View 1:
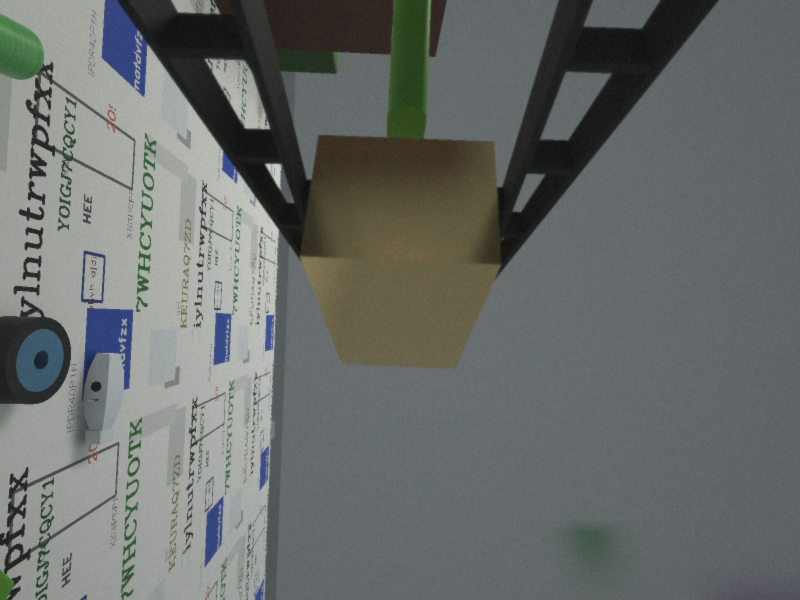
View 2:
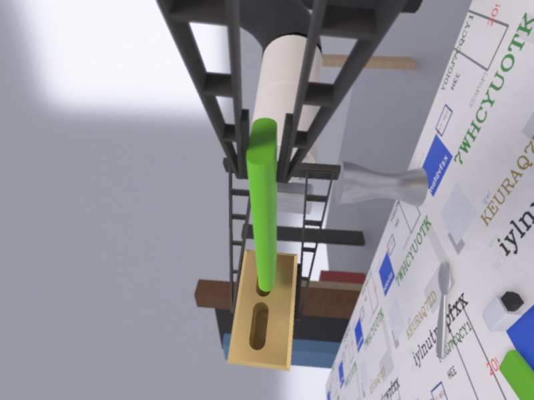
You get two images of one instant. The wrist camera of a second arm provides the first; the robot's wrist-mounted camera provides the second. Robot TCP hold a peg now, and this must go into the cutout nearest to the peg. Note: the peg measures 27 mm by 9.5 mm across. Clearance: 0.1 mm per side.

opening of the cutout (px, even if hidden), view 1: [413, 182]
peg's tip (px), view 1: [405, 138]
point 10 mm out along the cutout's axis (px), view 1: [414, 151]
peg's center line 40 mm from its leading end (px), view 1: [411, 8]
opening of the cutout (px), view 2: [264, 275]
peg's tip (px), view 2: [267, 270]
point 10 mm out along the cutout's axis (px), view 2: [264, 271]
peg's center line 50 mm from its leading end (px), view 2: [265, 221]
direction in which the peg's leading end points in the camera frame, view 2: [0.02, 0.65, 0.76]
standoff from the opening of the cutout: 14.6 mm
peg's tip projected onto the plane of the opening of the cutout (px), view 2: [268, 276]
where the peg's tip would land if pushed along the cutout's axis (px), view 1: [403, 183]
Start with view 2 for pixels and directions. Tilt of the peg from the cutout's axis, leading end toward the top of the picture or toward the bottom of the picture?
down
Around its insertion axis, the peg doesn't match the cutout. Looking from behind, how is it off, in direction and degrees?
Counter-clockwise by 2°
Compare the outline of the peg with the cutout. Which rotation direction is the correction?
Clockwise
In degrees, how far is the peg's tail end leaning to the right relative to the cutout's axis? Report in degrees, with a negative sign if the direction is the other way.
1
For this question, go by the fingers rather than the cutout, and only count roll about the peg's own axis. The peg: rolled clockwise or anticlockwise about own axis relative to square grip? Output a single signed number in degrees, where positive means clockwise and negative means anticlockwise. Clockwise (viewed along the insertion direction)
1
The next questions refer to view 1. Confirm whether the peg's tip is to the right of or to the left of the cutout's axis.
left
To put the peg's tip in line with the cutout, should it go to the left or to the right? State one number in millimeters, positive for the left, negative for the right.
-2.6
